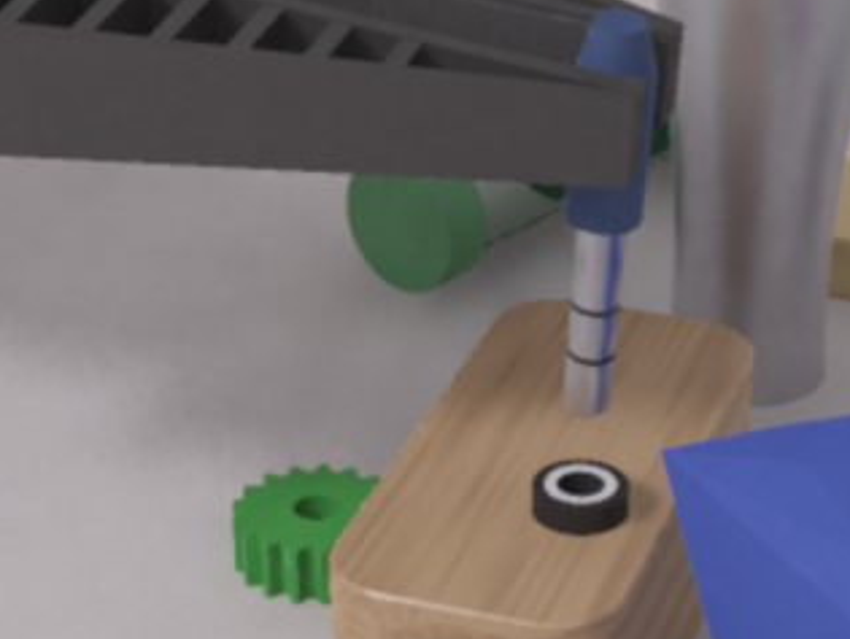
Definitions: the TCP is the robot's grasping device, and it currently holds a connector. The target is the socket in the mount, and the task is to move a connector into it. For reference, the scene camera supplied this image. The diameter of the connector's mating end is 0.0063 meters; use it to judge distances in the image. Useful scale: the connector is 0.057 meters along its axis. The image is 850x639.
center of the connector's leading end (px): (586, 408)
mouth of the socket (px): (580, 484)
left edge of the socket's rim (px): (555, 483)
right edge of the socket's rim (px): (605, 484)
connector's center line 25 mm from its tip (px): (600, 248)
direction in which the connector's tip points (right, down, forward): [-0.06, 0.77, 0.63]
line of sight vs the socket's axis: 59°
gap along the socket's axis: 11.5 mm
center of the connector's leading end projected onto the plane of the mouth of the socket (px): (584, 482)
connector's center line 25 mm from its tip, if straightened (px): (590, 237)
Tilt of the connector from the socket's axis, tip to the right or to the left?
left
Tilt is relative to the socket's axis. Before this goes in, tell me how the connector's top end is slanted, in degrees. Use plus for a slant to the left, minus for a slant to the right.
-3°
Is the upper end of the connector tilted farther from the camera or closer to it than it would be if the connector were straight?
closer
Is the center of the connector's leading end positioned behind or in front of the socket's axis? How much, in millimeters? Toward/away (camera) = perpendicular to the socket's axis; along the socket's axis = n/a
behind, 0.6 mm
